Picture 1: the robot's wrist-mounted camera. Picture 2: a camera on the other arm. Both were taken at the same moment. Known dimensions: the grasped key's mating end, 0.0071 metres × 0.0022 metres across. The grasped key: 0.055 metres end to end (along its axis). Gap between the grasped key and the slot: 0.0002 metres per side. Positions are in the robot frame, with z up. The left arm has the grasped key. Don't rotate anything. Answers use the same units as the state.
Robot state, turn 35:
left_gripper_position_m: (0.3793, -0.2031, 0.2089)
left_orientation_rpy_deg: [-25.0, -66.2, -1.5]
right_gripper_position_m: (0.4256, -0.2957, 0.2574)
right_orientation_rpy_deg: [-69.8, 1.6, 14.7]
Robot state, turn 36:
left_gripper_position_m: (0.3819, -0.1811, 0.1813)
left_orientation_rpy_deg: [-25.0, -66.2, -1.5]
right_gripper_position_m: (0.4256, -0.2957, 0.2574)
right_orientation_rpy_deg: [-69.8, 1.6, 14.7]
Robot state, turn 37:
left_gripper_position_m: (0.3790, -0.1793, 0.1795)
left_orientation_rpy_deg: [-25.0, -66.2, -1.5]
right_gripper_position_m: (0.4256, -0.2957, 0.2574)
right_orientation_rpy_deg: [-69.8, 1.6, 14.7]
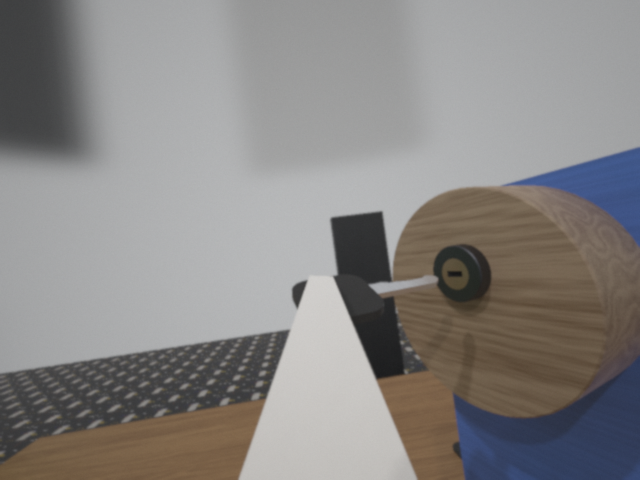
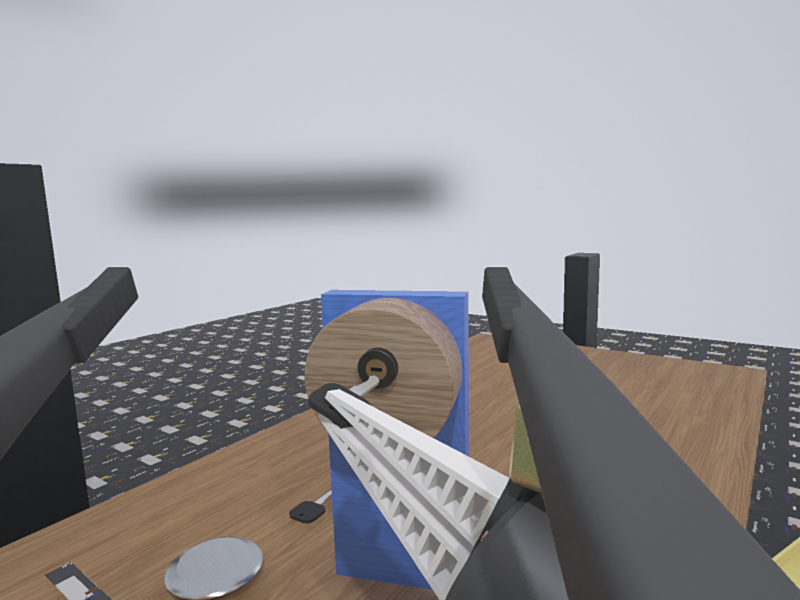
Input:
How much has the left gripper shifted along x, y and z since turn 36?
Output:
(-0.0029, 0.0018, -0.0018)
